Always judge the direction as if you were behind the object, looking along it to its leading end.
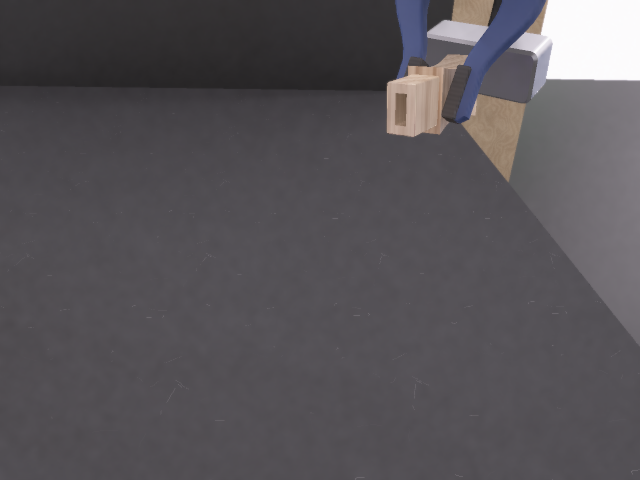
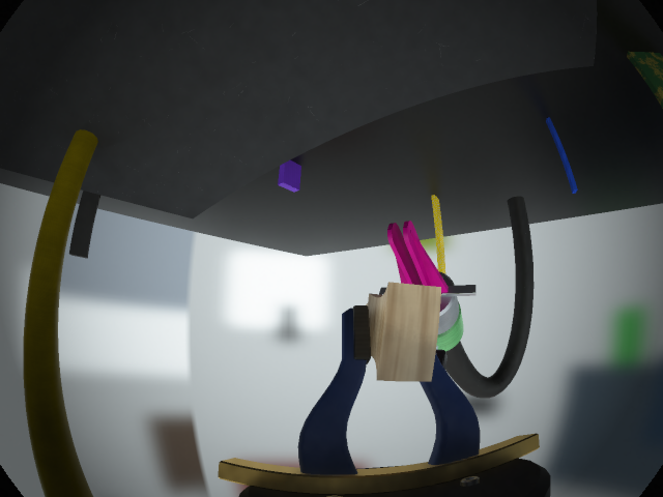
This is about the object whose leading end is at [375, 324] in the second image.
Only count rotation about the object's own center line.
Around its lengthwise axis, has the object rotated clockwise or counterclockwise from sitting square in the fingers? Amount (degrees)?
clockwise, 6°
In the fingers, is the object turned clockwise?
yes
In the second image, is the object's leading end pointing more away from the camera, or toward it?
away
